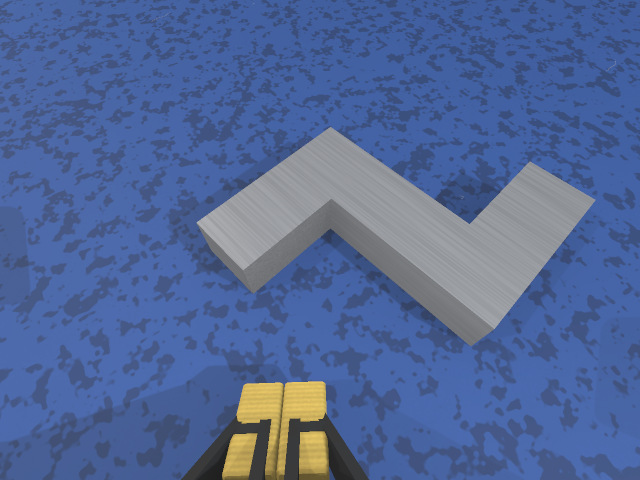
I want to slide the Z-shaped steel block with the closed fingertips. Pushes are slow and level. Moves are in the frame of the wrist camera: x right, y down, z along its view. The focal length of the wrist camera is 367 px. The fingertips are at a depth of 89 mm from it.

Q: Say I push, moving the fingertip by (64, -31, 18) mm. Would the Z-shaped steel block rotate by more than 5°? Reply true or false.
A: true
